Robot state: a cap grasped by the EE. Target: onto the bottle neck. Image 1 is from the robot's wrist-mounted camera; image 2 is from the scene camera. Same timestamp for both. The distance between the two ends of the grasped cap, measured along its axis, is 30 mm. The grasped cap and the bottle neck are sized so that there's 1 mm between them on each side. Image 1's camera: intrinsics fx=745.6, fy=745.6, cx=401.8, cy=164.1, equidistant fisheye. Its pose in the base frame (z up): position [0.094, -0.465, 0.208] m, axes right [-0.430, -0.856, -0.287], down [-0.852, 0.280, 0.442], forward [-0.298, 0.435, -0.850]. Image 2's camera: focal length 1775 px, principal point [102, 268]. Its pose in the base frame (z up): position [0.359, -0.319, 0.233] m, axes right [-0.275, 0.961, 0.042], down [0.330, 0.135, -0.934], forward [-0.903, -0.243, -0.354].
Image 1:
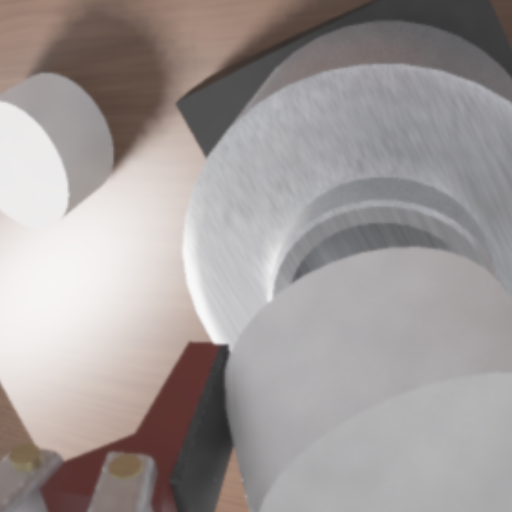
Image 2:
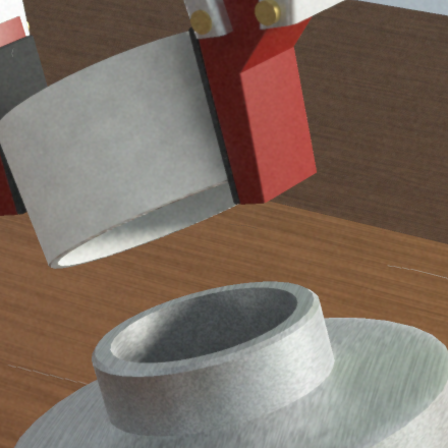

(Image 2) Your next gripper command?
Tilt the cap's tail end 7° right and 20° closer to the camera, pivoting on its leading end. Shift the cap 0.0015 m farther from the camera. Then slide it straight on.
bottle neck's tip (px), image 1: [383, 310]
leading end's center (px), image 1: [375, 372]
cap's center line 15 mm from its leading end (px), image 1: [402, 433]
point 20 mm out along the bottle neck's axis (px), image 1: [381, 365]
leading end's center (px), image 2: [174, 217]
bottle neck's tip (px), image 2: [203, 323]
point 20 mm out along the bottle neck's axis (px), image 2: [178, 233]
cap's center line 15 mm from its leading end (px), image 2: [146, 150]
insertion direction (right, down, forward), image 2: [0.27, 0.93, 0.26]
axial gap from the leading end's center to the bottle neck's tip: 0.0238 m
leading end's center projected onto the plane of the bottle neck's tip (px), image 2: [203, 326]
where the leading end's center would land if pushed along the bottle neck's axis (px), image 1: [379, 305]

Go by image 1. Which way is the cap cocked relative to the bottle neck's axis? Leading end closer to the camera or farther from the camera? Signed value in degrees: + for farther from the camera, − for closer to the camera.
-9

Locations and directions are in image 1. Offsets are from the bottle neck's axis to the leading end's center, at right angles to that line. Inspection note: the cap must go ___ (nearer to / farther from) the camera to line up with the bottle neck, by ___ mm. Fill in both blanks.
Farther from, 1.0 mm

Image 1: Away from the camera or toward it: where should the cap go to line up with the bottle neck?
Away from it
